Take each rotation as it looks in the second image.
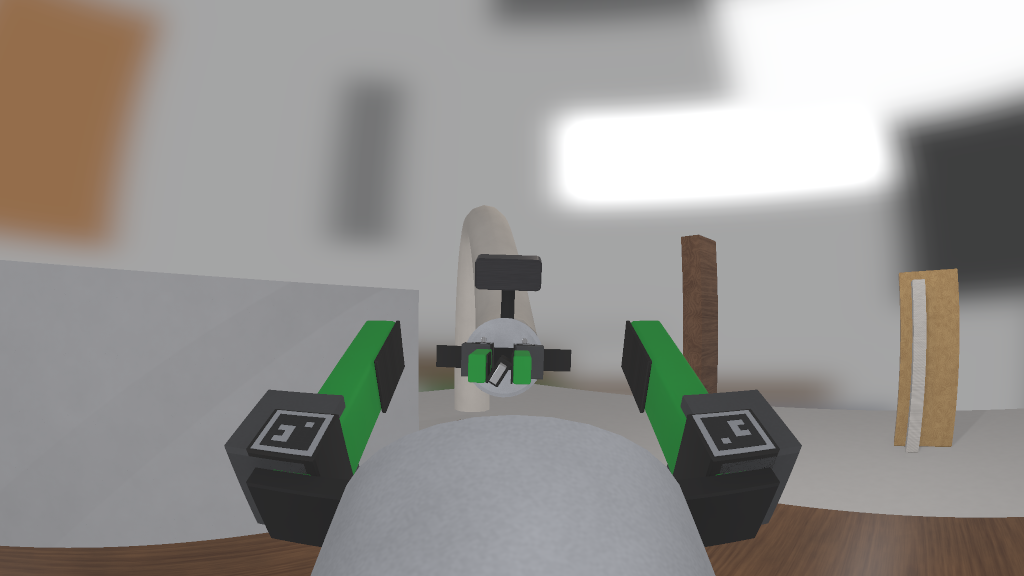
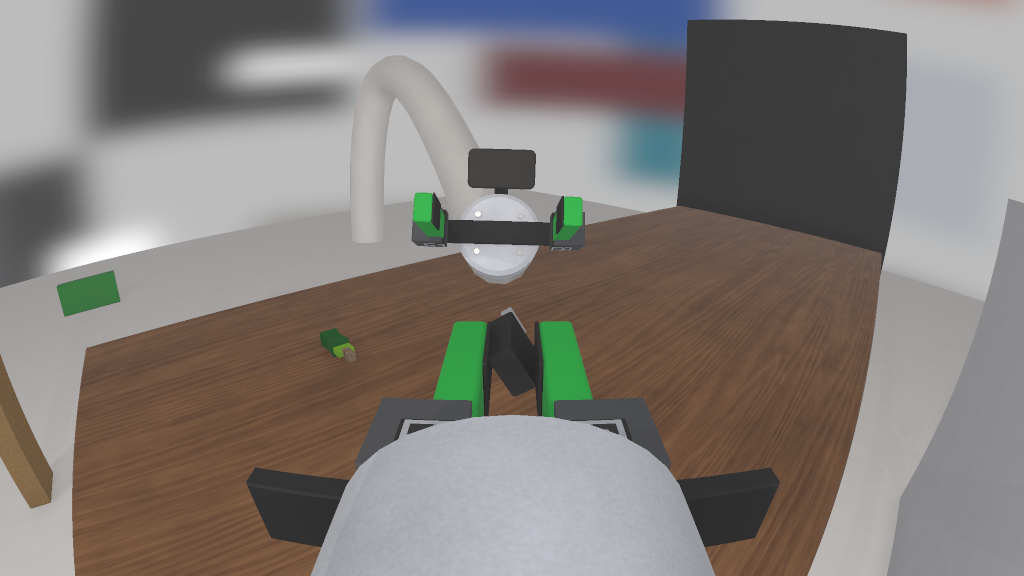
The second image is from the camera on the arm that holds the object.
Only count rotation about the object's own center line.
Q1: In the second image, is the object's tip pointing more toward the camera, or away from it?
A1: Away

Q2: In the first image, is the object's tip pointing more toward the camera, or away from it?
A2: Toward

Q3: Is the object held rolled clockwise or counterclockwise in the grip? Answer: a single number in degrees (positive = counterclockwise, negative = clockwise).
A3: 30

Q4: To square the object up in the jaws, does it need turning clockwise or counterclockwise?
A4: Clockwise
